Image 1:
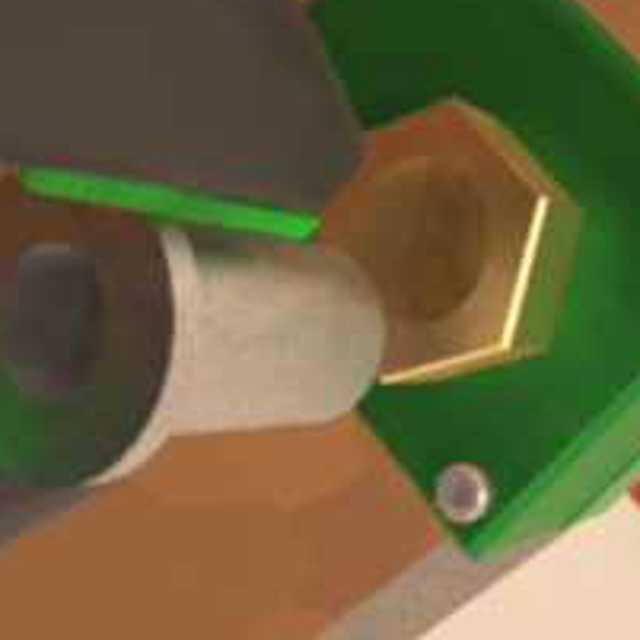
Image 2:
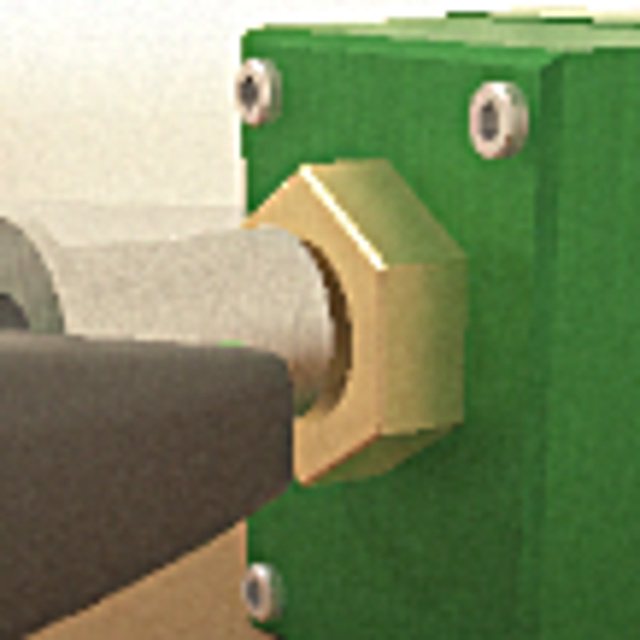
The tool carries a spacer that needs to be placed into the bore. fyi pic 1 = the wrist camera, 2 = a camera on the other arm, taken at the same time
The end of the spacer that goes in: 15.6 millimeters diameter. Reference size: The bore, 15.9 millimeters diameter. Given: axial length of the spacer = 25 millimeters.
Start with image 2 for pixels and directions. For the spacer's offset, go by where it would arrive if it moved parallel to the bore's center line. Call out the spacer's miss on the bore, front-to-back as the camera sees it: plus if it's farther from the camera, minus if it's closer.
-10.1 mm
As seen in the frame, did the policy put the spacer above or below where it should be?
Above
